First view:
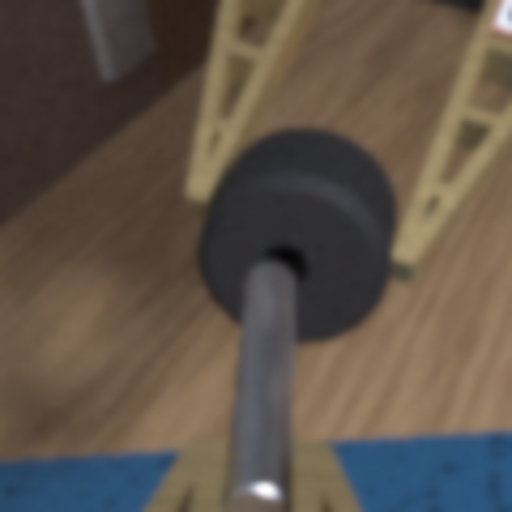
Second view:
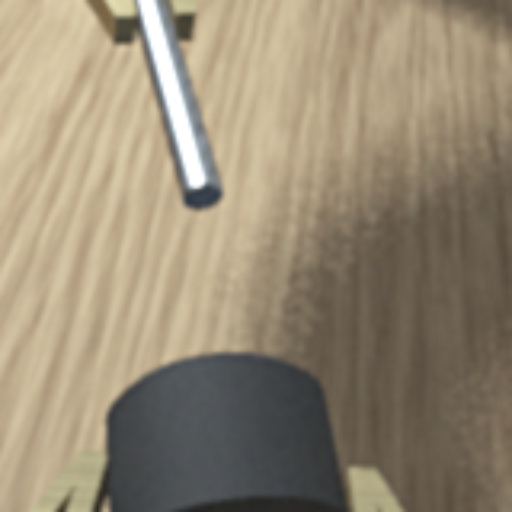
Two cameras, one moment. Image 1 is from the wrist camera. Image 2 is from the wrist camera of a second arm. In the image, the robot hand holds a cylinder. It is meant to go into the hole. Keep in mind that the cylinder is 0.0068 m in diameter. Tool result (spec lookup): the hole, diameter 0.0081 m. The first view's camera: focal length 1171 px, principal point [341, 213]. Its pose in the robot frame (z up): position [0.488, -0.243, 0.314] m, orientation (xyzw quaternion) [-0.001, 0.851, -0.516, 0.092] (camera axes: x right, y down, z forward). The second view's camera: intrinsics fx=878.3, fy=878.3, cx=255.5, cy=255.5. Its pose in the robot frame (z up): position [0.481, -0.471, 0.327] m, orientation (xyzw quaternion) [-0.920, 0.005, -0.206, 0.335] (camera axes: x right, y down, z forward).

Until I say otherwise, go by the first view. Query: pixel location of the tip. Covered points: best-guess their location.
[270, 283]
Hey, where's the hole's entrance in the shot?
[284, 266]
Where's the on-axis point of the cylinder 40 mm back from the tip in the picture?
[259, 461]
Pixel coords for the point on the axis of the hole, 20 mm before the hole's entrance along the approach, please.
[264, 331]
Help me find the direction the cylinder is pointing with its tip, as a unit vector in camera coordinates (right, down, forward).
[-0.02, -0.42, 0.91]
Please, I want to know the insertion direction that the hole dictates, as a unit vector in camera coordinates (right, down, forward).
[0.10, -0.44, 0.89]
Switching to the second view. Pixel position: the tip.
[203, 198]
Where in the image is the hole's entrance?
[223, 400]
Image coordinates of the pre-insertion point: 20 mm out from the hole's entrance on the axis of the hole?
[208, 290]
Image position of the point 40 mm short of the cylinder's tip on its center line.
[155, 25]
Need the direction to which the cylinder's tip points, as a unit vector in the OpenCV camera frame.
[0.25, 0.81, -0.53]
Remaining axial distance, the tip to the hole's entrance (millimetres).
28 mm
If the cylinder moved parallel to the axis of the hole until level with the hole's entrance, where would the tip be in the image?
[224, 354]
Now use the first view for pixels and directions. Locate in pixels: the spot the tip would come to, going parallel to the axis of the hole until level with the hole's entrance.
[298, 195]
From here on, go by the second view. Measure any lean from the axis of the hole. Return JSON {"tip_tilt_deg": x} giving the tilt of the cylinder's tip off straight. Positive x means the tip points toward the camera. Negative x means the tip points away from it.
{"tip_tilt_deg": -4}
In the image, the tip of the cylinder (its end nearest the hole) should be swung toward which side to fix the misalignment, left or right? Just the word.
left
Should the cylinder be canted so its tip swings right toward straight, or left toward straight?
Left
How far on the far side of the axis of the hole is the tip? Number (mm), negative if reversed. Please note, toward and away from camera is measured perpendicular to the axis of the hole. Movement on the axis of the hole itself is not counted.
-13
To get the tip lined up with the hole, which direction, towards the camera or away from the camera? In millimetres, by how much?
Away, 13 mm
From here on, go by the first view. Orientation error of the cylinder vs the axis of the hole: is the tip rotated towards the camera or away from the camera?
Away
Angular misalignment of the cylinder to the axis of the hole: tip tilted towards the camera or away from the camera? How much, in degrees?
Away, 4°
